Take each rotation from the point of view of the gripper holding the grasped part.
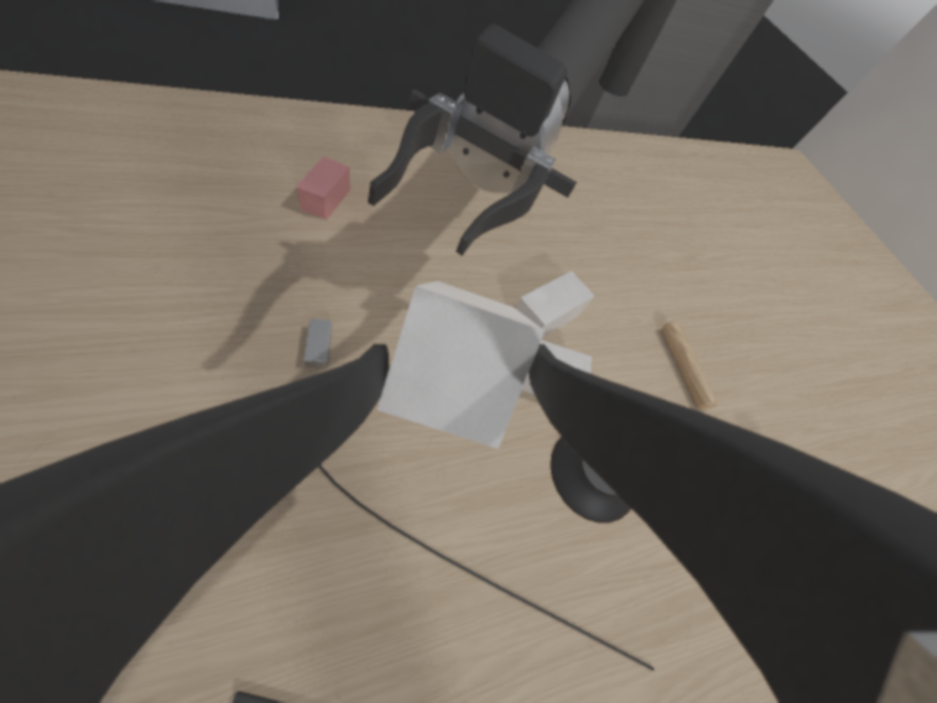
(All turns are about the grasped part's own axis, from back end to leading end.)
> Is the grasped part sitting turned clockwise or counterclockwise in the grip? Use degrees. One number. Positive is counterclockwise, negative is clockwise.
-19.0

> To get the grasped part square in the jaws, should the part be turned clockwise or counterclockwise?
counterclockwise
